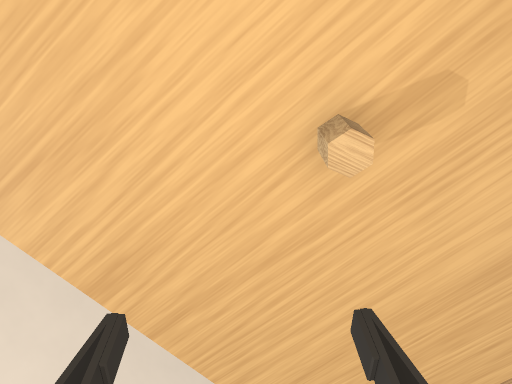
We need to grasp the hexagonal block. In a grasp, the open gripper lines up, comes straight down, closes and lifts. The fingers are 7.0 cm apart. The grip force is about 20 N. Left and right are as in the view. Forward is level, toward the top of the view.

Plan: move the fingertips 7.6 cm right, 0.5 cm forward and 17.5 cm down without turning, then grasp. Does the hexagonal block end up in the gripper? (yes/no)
yes

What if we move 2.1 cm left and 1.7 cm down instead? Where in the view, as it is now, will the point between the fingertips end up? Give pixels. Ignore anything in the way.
(179, 286)

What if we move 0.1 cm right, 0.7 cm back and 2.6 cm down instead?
(243, 284)

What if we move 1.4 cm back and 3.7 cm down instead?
(241, 278)

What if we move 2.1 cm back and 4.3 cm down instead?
(241, 283)
